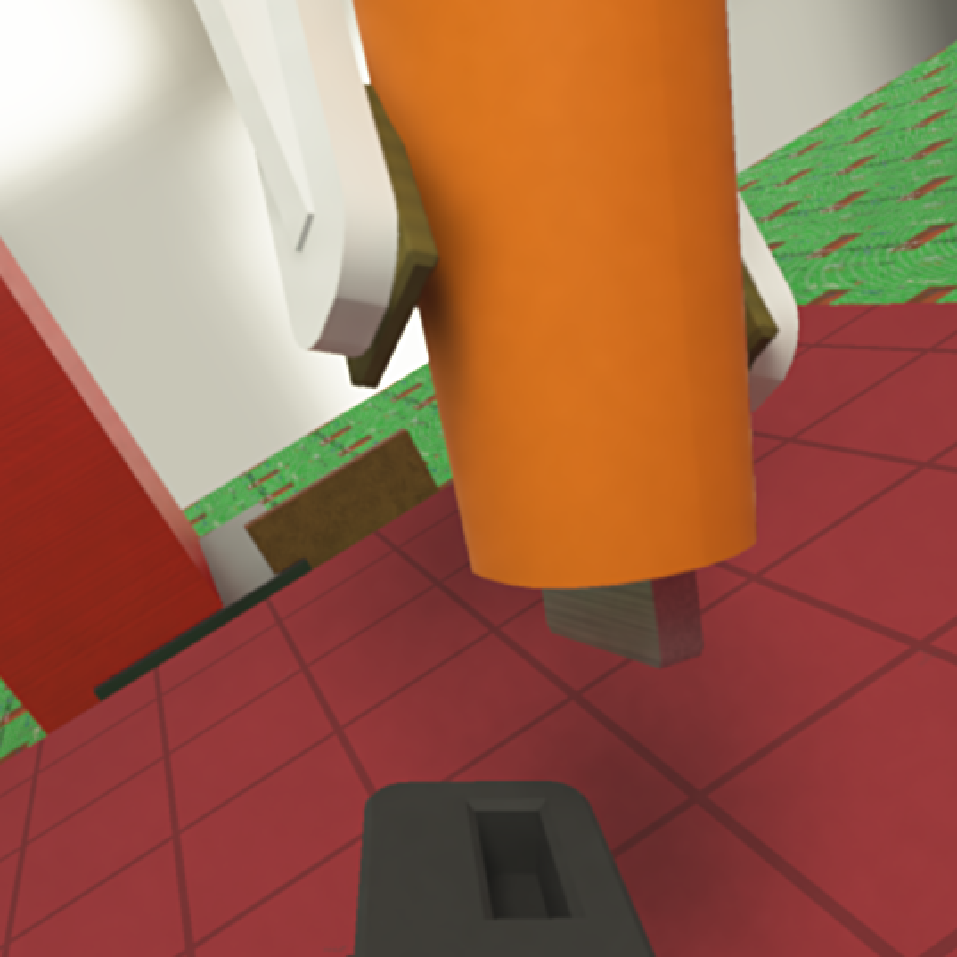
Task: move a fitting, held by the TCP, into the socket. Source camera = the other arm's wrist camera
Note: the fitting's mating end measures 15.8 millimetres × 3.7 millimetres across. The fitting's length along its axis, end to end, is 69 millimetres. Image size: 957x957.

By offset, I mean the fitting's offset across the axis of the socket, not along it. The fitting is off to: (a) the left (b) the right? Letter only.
b
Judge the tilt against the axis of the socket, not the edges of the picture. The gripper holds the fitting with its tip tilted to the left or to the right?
The tip is tilted to the right.
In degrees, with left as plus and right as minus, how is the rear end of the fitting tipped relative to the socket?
+10°
